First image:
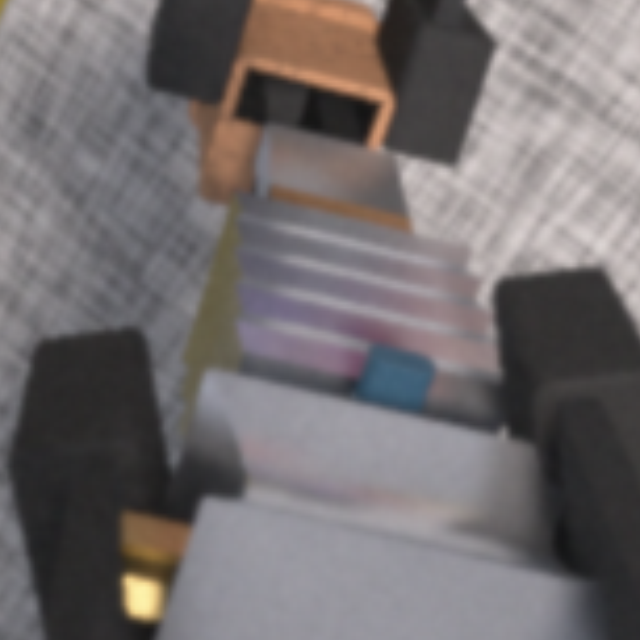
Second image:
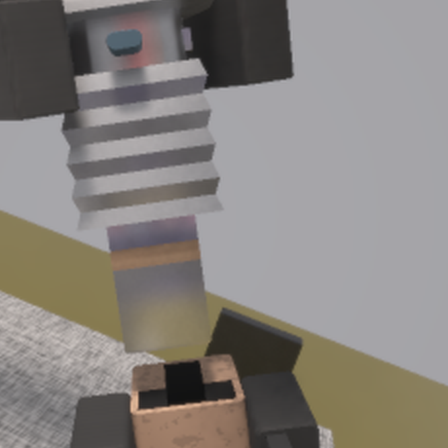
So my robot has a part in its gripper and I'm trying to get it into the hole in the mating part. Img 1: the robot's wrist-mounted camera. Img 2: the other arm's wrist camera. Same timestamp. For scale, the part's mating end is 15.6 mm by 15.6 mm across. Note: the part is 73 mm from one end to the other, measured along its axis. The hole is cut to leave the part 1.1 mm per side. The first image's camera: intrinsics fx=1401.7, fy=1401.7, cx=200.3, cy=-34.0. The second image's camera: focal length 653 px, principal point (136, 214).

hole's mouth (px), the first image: (294, 147)
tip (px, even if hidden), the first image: (312, 192)
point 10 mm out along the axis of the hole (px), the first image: (299, 181)
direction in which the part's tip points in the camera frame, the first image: [0.02, -0.34, 0.94]
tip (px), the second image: (167, 335)
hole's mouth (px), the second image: (184, 381)
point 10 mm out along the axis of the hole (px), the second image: (177, 332)
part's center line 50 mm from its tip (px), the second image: (129, 69)
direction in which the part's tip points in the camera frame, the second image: [0.14, 0.98, 0.13]
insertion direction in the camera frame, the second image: [0.14, 0.97, 0.19]
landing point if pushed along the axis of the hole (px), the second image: (173, 380)
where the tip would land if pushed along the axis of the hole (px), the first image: (307, 160)
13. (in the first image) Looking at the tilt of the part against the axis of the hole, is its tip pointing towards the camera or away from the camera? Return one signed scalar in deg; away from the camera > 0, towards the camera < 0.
-4
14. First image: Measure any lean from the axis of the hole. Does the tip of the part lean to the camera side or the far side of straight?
It leans to the camera side, by 4°.
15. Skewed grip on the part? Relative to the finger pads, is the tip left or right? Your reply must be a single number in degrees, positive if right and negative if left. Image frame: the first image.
1
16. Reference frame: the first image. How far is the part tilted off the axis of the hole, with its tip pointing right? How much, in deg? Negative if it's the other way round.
1
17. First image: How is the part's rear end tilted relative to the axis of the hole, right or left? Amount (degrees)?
left, 1°
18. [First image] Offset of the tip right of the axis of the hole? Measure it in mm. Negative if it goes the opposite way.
1
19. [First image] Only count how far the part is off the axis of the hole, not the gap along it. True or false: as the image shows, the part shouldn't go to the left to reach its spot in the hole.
False
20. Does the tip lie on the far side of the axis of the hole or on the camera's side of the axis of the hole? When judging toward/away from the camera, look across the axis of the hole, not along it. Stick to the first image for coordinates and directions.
far side
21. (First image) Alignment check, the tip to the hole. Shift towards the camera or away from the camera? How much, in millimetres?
towards, 2 mm
